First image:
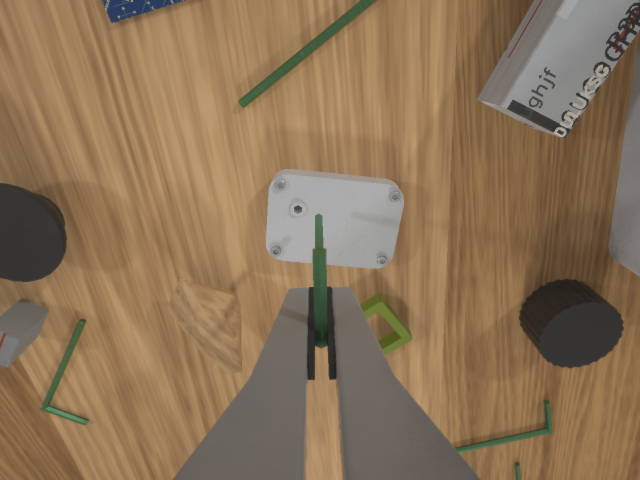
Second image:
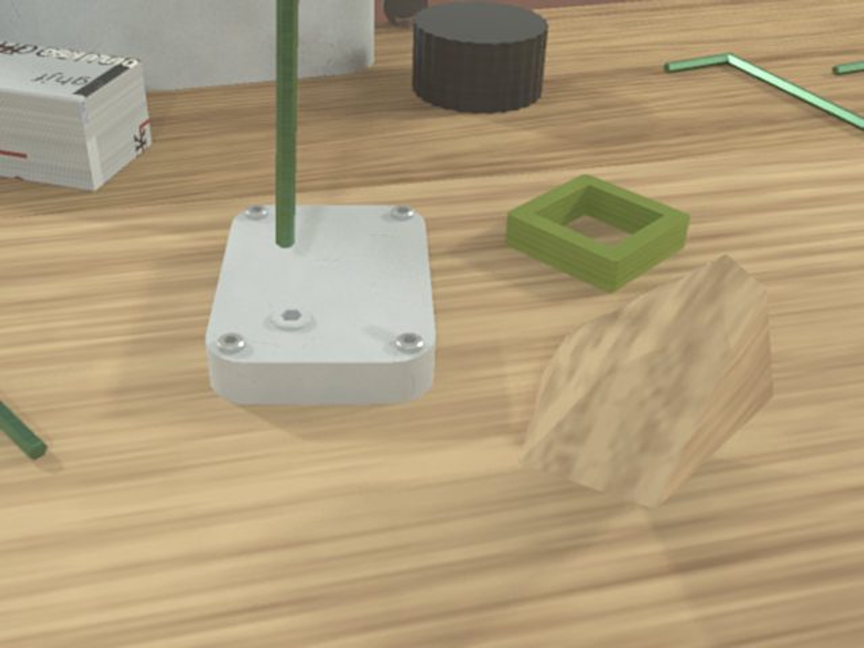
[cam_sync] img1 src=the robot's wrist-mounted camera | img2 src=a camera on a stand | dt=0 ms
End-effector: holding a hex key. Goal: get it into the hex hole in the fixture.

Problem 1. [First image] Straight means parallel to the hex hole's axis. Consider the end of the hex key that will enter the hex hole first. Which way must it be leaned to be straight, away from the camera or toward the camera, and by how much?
Away from the camera, 3°

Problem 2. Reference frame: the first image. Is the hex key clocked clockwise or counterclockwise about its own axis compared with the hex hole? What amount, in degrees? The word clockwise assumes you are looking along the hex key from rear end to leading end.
Unclear from this view: probably between 0° and 29° counterclockwise. I'd look again from closer, or from another side.

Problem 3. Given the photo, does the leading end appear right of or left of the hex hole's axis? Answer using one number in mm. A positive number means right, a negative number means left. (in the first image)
+10.0

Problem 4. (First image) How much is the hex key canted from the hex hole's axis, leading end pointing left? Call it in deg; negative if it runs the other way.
0

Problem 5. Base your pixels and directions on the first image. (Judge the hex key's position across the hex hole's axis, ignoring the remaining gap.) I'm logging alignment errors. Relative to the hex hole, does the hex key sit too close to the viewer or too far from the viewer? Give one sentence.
It sits too close to the viewer.

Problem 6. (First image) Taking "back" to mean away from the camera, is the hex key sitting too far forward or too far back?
too far forward
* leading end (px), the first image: [318, 217]
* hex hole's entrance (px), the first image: [297, 209]
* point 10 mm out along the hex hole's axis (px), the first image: [297, 217]
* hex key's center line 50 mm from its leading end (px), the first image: [319, 276]
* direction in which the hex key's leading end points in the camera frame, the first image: [-0.01, -0.47, 0.88]
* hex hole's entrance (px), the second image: [291, 315]
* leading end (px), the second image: [285, 244]
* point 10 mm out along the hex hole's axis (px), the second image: [289, 274]
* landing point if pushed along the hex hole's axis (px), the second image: [287, 289]
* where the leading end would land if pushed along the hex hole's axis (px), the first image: [318, 208]
